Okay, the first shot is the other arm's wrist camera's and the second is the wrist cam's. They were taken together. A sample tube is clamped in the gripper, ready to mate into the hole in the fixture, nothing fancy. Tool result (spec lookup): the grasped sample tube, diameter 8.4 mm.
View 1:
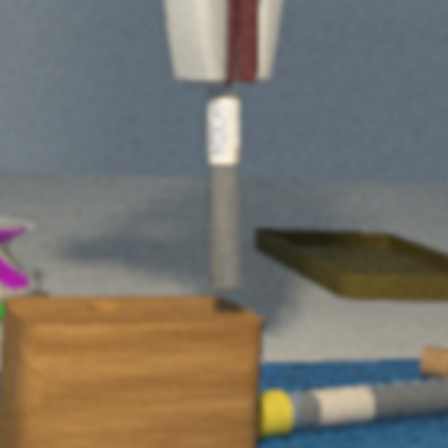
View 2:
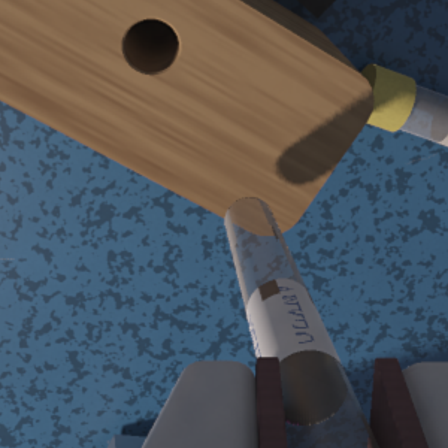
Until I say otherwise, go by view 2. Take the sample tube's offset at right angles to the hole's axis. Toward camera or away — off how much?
30 mm away from the camera.

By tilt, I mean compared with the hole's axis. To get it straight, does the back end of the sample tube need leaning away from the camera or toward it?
Away from the camera

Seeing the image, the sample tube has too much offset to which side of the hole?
The right

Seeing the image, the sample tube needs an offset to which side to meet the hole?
The left

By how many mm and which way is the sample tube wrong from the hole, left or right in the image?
14 mm right

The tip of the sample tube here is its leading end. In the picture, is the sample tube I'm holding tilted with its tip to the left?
Yes

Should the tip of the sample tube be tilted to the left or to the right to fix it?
The tip should be tilted to the right.

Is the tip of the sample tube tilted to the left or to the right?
The tip is tilted to the left.
